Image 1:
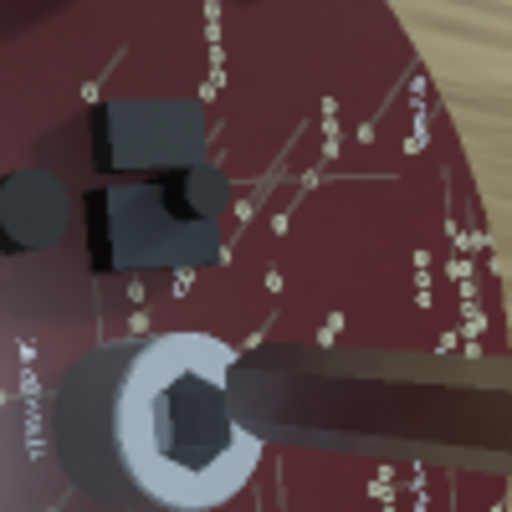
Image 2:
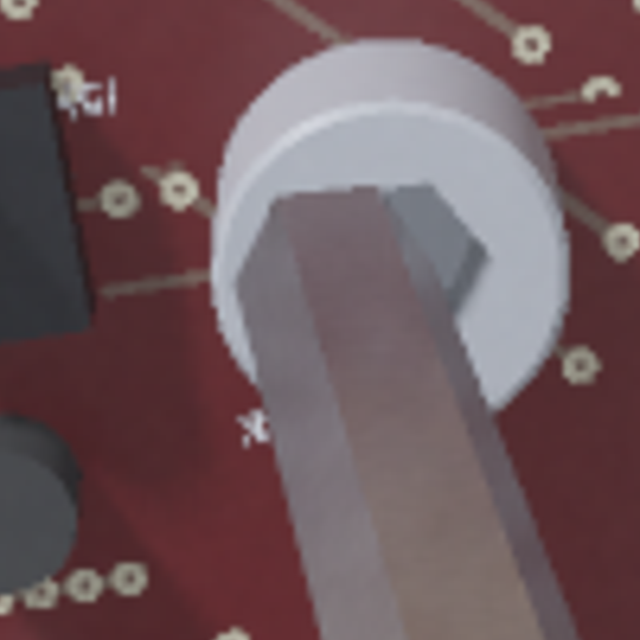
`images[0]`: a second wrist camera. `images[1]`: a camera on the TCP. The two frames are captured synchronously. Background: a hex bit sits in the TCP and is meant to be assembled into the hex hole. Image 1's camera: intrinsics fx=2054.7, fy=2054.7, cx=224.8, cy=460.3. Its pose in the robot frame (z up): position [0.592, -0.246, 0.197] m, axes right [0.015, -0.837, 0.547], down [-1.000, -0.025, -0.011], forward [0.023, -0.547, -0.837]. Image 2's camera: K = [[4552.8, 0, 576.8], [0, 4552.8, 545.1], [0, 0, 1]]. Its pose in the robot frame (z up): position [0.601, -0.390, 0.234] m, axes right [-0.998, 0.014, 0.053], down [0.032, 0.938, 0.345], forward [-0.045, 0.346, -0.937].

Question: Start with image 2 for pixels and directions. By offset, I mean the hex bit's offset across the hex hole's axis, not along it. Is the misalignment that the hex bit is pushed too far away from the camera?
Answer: No
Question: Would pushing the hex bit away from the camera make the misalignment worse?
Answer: No
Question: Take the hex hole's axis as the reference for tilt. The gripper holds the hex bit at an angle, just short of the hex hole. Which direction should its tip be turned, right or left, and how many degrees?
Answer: Right, 5 degrees
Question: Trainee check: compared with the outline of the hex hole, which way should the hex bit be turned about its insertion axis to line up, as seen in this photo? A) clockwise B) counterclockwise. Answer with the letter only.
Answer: B
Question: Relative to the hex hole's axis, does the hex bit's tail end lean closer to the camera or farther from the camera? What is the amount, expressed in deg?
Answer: 1 degree farther
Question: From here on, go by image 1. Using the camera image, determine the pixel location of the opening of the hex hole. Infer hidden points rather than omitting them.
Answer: (192, 422)
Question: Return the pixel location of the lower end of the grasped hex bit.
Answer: (258, 391)
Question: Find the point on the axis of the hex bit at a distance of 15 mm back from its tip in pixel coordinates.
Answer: (366, 402)
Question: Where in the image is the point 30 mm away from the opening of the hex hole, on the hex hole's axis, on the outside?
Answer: (421, 410)
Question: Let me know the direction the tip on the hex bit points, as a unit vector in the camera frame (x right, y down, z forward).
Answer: [-0.52, -0.08, 0.85]
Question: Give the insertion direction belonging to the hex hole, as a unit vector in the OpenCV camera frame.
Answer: [-0.55, 0.01, 0.84]
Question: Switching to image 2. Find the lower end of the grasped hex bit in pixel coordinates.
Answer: (332, 269)
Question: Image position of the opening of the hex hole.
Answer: (391, 277)
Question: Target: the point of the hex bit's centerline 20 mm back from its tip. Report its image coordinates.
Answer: (387, 442)
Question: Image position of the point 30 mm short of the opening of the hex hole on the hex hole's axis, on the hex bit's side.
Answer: (404, 526)
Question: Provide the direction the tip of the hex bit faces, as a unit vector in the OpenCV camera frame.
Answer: [-0.15, -0.36, 0.92]
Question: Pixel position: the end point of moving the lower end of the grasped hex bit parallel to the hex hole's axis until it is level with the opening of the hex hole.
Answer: (331, 226)
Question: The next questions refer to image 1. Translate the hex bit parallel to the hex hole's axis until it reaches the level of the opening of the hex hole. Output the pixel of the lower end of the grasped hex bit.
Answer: (216, 394)
